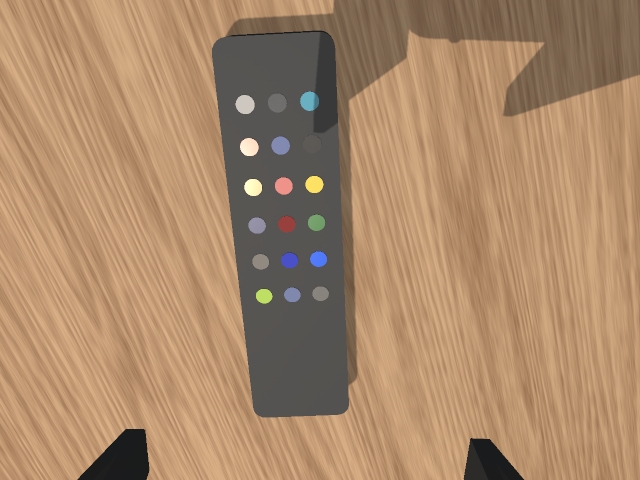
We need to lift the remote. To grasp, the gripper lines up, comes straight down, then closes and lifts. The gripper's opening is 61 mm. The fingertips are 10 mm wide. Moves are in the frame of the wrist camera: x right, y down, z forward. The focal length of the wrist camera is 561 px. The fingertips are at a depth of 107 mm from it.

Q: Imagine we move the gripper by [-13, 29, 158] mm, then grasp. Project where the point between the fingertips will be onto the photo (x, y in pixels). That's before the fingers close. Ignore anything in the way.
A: [288, 387]

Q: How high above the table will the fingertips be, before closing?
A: 10 mm

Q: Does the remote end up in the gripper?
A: Yes.
